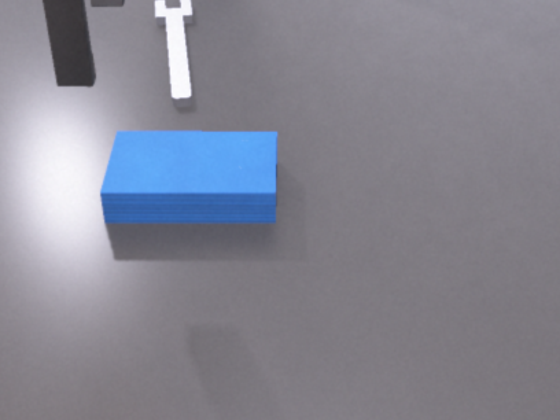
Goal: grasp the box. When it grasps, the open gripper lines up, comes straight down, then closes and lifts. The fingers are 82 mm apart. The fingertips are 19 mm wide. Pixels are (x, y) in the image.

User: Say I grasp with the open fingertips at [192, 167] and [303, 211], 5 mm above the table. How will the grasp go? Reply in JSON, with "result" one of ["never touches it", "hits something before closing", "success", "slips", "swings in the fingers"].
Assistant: {"result": "hits something before closing"}
